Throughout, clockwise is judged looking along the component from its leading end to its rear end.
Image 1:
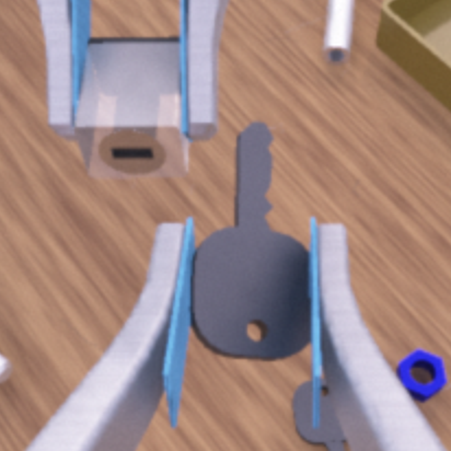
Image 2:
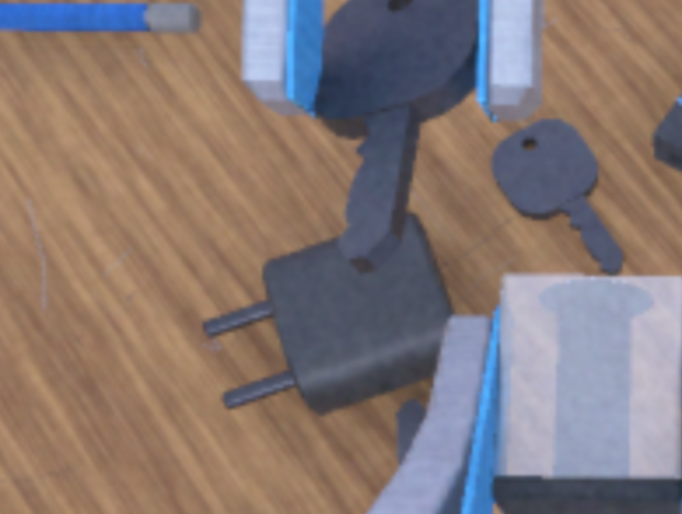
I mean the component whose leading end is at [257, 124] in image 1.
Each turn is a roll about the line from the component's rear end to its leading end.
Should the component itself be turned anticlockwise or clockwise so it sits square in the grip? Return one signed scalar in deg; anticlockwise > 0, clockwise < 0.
-21
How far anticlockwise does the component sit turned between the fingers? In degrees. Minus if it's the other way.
21
